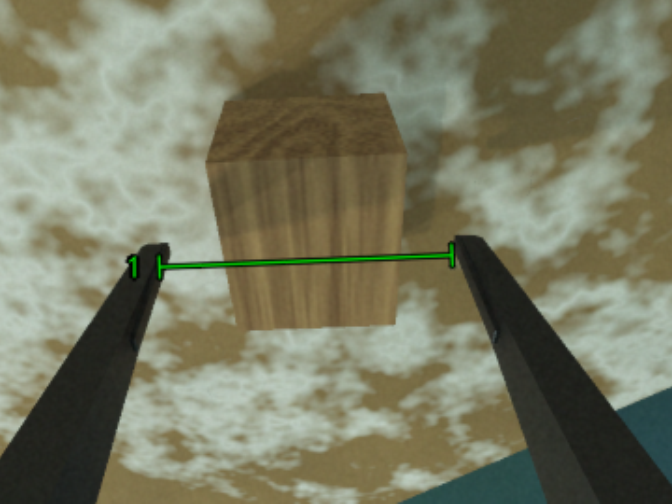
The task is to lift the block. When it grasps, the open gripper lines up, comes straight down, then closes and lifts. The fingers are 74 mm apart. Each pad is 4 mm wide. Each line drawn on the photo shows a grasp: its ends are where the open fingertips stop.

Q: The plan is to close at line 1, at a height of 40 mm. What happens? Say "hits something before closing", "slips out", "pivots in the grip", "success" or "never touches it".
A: never touches it
